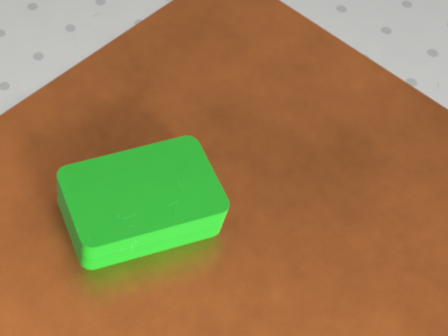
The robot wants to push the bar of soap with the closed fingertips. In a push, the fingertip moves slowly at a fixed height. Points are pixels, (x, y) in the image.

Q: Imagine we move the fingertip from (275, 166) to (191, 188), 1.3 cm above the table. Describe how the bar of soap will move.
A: It slides along with almost no turn.
